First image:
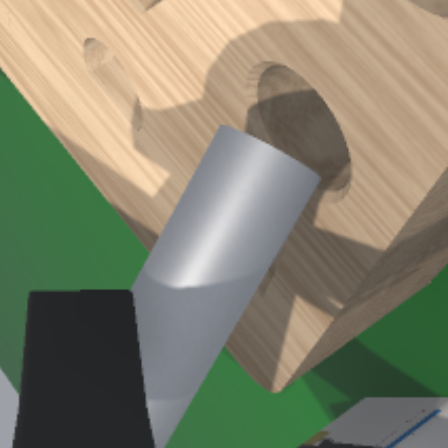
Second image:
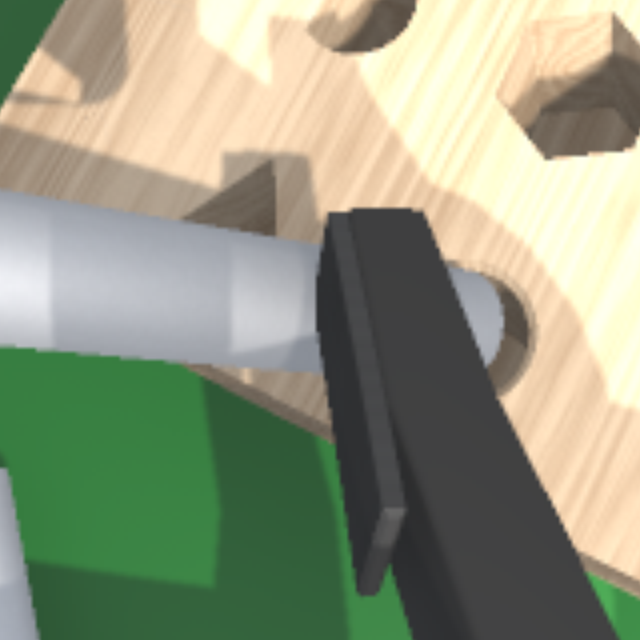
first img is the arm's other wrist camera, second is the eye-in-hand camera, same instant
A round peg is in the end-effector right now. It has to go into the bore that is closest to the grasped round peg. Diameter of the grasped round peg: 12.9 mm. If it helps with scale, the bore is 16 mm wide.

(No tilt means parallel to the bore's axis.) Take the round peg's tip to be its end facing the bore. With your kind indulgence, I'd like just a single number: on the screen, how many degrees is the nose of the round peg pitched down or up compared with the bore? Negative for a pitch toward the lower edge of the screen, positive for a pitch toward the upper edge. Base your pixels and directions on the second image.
+4°
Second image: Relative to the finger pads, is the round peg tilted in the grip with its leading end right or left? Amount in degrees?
right, 54°
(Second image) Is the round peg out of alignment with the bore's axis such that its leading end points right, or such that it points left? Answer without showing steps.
right
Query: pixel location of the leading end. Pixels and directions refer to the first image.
[270, 152]
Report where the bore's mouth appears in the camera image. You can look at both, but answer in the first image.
[295, 135]
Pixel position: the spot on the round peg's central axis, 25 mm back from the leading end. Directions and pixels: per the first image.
[161, 344]
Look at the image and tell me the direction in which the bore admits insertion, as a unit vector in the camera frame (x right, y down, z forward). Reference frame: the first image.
[0.81, -0.57, 0.12]
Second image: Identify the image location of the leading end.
[457, 326]
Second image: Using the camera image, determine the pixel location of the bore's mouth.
[460, 333]
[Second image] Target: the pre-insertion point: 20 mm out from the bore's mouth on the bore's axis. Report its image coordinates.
[441, 287]
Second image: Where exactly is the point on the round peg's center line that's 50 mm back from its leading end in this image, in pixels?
[97, 280]
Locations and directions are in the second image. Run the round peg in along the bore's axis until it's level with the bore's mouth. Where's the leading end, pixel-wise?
[460, 333]
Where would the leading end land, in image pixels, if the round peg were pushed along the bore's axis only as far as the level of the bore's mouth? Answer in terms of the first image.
[295, 134]
